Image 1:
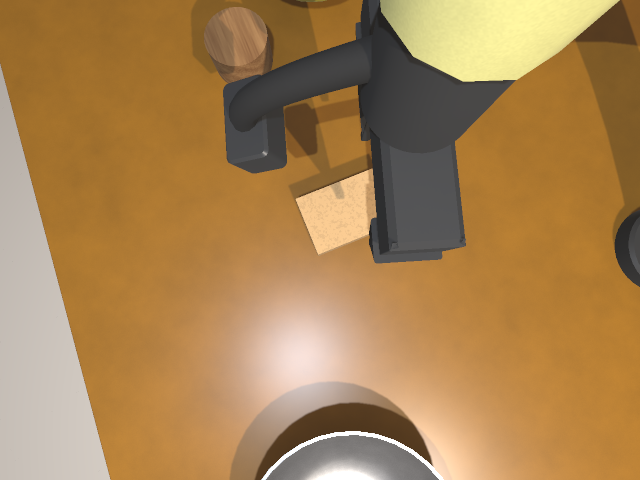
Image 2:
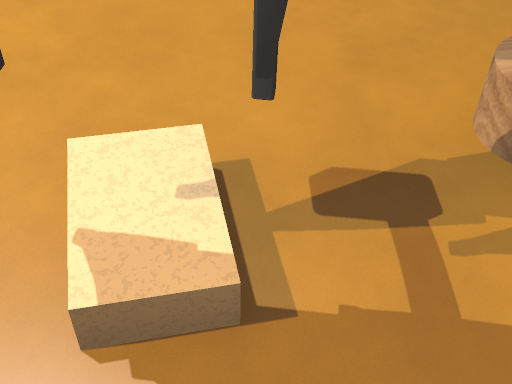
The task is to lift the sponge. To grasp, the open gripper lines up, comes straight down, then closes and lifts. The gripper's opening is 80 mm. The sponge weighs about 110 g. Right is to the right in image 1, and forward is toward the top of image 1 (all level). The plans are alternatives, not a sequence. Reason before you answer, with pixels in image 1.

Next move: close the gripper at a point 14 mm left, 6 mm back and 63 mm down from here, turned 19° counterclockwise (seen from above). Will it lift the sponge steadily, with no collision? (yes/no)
Open fingertips: (331, 174) and (362, 248)
Their height above the table: 28 mm
Way in: clear.
Between the pads: nothing. They close 3 mm short of it.
Answer: no

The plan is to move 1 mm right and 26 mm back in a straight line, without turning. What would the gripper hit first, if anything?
Path of the gripper's tip: (369, 188) to (370, 220)
Height above the table: 92 mm to 92 mm
Nothing is in the way.
Answer: Nothing

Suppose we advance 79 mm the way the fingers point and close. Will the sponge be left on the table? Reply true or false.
Open fingertips: (356, 170) and (361, 246)
Their height above the table: 13 mm
Way in: clear.
The fingers overlap it by 13 mm from their tips.
Width at the pads: 64 mm
Once gripped, the pads press on it about 20° from head-on.
Weight: about 110 g
Center of mass: (348, 211), 12 mm horizontally from the middle of where it's gripped
The pads can hold that.
Answer: false

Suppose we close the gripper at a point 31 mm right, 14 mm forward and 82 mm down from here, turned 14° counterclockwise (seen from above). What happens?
Open fingertips: (376, 160) and (400, 231)
Their height above the table: 10 mm
Way in: clear.
The fingers overlap it by 16 mm from their tips.
Width at the pads: 59 mm
Once gripped, the pads press on it head-on.
Weight: about 110 g
Center of mass: (348, 211), 45 mm horizontally from the middle of where it's gripped
The pads can hold that.
Answer: It's held firmly, and lifts cleanly.

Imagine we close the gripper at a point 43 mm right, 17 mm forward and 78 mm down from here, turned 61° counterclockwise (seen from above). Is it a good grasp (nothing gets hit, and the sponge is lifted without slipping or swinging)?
Open fingertips: (365, 175) and (435, 207)
Their height above the table: 13 mm
Way in: a finger hits the sponge at (361, 172).
Answer: No.

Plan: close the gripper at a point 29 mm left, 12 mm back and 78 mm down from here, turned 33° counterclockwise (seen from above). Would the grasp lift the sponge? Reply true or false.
Open fingertips: (307, 189) and (354, 250)
Their height above the table: 14 mm
Way in: clear.
The fingers overlap it by 12 mm from their tips.
Width at the pads: 62 mm
Once gripped, the pads press on it about 15° from head-on.
Weight: about 110 g
Center of mass: (348, 211), 20 mm horizontally from the middle of where it's gripped
The pads can hold that.
Answer: true

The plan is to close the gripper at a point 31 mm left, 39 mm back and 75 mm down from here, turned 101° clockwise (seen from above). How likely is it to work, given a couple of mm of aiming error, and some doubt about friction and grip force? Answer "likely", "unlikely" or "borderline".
Open fingertips: (289, 240) and (368, 251)
Their height above the table: 16 mm
Way in: clear.
The fingers overlap it by 9 mm from their tips.
They meet a corner or a slope.
That's too steep for friction to hold.
Answer: unlikely

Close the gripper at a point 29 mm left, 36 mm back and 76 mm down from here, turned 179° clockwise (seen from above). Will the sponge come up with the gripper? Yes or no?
Open fingertips: (327, 204) and (334, 282)
Their height above the table: 15 mm
Way in: a finger hits the sponge at (324, 196).
Answer: No
